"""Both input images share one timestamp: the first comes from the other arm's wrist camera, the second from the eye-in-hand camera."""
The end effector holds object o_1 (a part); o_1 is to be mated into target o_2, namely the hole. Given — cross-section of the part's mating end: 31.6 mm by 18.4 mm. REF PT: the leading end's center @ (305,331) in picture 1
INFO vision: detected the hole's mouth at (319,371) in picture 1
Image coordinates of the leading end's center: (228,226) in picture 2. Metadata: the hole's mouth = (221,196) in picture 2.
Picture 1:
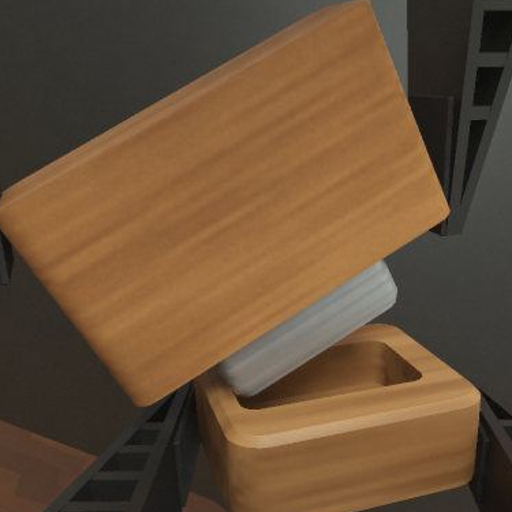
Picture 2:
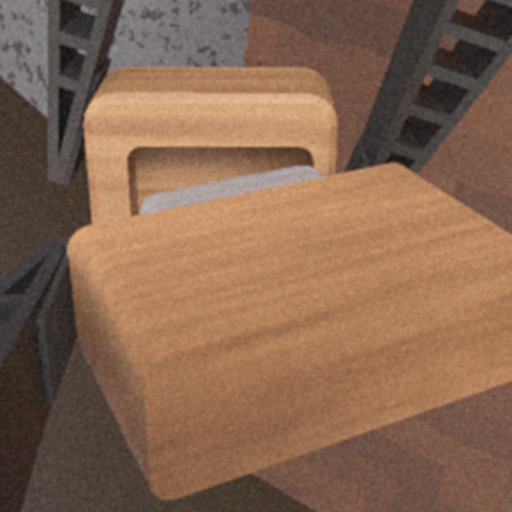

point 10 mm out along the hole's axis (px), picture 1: (319,317)
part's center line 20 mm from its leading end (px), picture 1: (250,233)
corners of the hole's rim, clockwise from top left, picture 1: (217,364), (380,338), (428,378), (243,412)
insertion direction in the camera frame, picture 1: [0.02, 0.93, 0.37]
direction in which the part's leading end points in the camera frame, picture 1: [0.43, 0.77, 0.46]
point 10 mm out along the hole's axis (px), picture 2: (218,223)
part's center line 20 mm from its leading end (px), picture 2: (283,283)
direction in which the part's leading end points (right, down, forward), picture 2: [-0.44, -0.35, 0.82]
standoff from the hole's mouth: 6.8 mm
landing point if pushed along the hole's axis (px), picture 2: (230,208)
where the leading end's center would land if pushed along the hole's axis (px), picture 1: (306,367)
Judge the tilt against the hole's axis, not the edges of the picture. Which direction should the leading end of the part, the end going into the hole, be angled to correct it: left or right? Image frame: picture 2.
right
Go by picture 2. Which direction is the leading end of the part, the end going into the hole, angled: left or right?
left
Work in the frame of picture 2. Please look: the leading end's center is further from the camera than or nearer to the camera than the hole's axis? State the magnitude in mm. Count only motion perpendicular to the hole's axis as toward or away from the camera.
2.3 mm further
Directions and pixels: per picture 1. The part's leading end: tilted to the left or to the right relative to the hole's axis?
right
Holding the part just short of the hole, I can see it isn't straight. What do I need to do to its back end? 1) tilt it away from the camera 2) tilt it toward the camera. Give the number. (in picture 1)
1
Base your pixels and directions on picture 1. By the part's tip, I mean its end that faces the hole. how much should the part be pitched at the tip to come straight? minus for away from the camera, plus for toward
+9°
